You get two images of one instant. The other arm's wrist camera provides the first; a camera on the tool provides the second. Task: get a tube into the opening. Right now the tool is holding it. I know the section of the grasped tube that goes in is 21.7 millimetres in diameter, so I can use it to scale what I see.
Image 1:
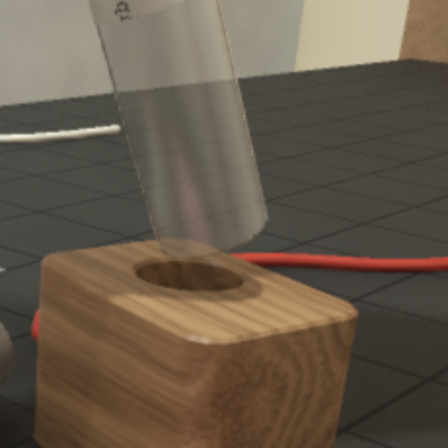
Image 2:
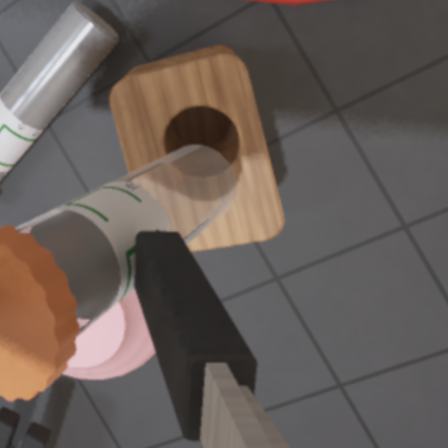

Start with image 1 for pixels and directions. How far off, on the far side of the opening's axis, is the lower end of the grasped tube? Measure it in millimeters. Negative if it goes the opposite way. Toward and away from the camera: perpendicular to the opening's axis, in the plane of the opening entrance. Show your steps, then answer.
Image 1: tip at x=213, y=235, opening at x=189, y=273
Image 2: tip at x=200, y=181, opening at x=201, y=142
Let g be the gap along the axis, d the offset away from image 1's camera, and s the offset to the right in image 1
s ≈ 3.9 mm
In image 1 it looks 7.6 mm out along the axis: 0.96 g + 0.28 d = 7.6
In image 2 it looks 11.1 mm out along the axis: 0.23 g - 0.86 d + 0.45 s = 11.1
Solving: g = 10.3 mm, d = -8.1 mm
Answer: -8.1
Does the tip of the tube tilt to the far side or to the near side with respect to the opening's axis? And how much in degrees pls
8 degrees to the far side
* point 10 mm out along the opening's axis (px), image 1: x=194, y=225
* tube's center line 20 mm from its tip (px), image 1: x=188, y=136
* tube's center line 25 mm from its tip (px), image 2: x=163, y=204
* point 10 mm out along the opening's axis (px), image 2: x=201, y=150
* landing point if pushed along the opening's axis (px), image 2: x=200, y=171
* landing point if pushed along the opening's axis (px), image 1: x=207, y=286
